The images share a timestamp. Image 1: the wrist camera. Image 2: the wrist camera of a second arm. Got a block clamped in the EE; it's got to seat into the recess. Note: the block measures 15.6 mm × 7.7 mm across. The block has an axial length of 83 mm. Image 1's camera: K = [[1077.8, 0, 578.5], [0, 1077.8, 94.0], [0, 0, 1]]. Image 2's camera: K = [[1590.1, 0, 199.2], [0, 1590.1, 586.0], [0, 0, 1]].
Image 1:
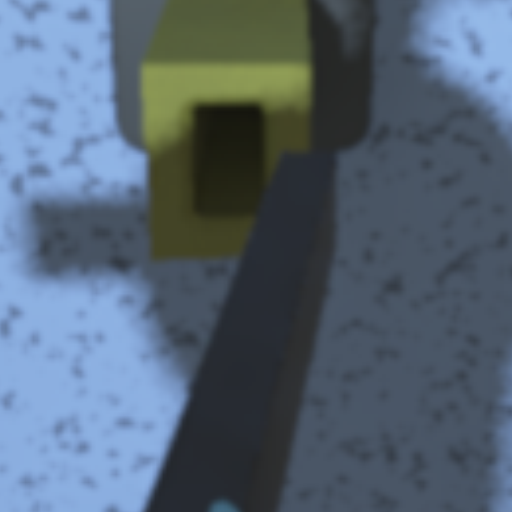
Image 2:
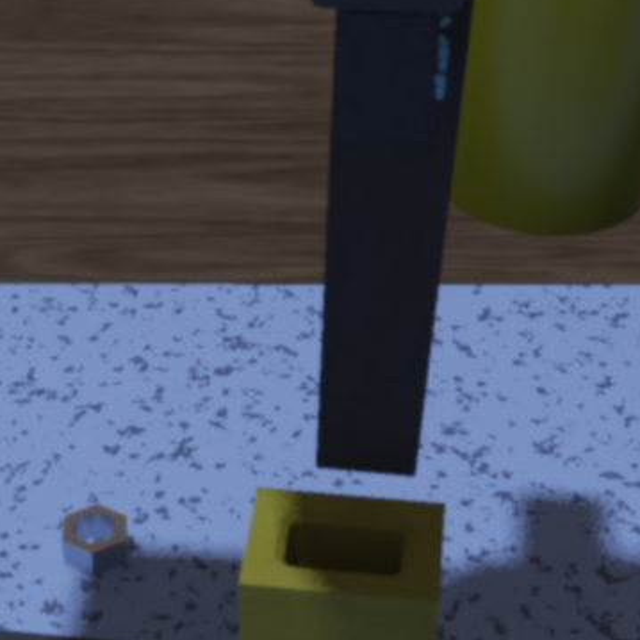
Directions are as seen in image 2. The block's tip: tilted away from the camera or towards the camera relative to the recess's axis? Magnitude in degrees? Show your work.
If it were straight, the block would be seen about 50° from end-on
It's seen about 41° from end-on
Its rear end leans 50 - 41 = 9° towards the camera, so its tip points away from the camera
Answer: 9° away
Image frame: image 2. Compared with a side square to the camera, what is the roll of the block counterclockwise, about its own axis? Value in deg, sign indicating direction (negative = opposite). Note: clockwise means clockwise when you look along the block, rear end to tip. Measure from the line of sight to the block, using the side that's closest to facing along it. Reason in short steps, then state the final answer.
Across its tip, its midline runs from (320, 454) to (413, 462)
Square to the camera, that would run from (320, 455) to (413, 461)
So it's rolled about 1° clockwise
Answer: -1
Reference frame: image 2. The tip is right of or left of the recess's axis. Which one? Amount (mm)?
2.6 mm right
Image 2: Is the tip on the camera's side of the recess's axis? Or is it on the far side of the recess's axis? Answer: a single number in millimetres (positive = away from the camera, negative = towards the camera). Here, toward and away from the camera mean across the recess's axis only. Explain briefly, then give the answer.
Image 2: tip at (367, 458), recess at (344, 542)
Image 1: tip at (309, 199), recess at (228, 164)
Let g be the gap along the axis, d the offset away from image 2's camera, and s the offset to the right in image 2
s ≈ 2.6 mm
In image 2 it looks 13.3 mm out along the axis: 0.73 g + 0.69 d = 13.3
In image 1 it looks 11.3 mm across the axis (right is positive): 0.99 d + 0.15 s = 11.3
Solving: g = 7.8 mm, d = 11.0 mm
Answer: 11.0
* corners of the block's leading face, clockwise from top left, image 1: (286, 151), (334, 153), (332, 246), (286, 244)
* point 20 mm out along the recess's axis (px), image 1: (221, 227)
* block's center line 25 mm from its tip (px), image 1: (282, 291)
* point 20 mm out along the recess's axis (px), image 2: (351, 442)
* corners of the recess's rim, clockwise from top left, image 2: (289, 514), (405, 524), (401, 570), (282, 559)
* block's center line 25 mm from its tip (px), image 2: (376, 343)
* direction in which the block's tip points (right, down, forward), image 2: [0.03, 0.60, 0.80]
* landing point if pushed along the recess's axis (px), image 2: (364, 496)
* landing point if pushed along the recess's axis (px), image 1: (308, 177)
